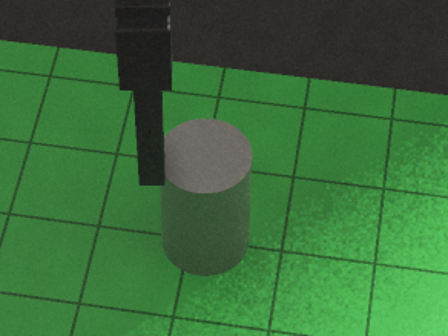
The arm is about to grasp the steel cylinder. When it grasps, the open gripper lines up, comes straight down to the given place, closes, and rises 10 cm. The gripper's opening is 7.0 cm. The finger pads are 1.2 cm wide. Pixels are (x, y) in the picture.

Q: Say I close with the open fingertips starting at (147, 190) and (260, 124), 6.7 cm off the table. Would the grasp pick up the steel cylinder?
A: Yes.
